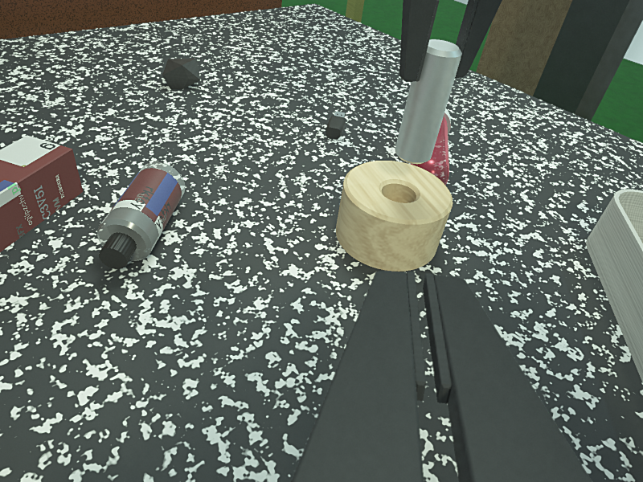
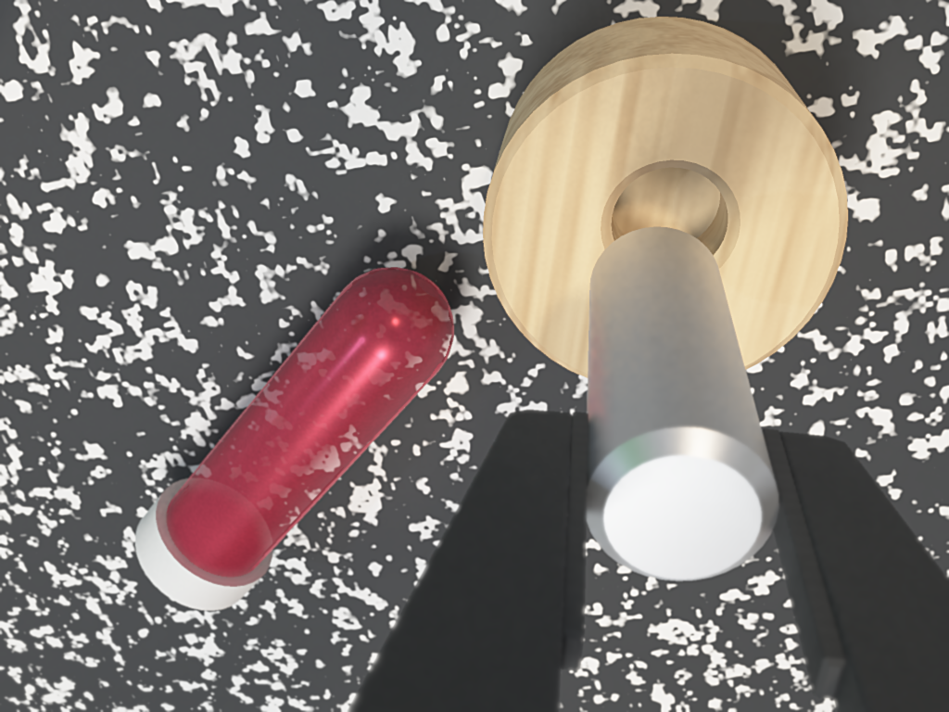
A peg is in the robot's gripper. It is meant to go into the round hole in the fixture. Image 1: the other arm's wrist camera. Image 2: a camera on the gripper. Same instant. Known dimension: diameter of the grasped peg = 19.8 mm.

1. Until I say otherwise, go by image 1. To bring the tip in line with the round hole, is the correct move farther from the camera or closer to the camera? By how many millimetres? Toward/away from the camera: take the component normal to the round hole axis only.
Closer, 3 mm

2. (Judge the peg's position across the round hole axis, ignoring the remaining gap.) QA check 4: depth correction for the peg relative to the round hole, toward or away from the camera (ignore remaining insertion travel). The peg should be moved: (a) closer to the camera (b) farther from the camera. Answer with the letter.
a

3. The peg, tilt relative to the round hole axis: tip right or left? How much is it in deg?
0°

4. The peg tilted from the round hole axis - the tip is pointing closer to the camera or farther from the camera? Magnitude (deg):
0°
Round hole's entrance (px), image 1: [399, 190]
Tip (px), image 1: [412, 156]
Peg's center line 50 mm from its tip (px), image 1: [436, 64]
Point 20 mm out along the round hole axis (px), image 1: [407, 159]
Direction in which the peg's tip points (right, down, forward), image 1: [-0.11, 0.76, 0.64]
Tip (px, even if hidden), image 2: [654, 282]
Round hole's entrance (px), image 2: [669, 226]
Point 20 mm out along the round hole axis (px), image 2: [677, 273]
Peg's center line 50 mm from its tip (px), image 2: [676, 469]
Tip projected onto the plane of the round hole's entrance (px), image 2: [648, 232]
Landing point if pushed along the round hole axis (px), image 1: [403, 188]
